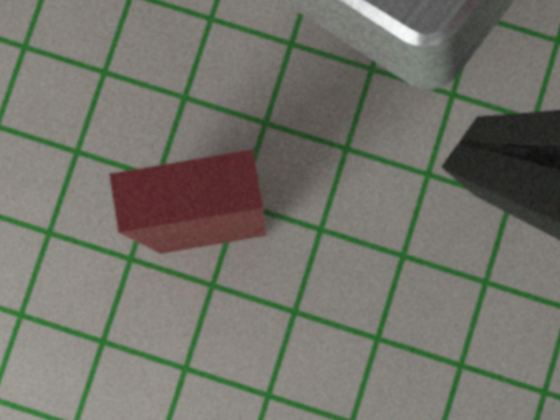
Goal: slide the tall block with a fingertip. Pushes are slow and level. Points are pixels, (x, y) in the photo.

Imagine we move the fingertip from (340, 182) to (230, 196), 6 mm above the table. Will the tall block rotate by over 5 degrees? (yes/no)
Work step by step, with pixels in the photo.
In the photo, it goes mostly left.
The center of mass is at (199, 209). Projected to the push's height, it's at (208, 222).
The push's line passes above the center of mass.
Pushing left, above the center of mass, turns it counterclockwise.
Answer: yes
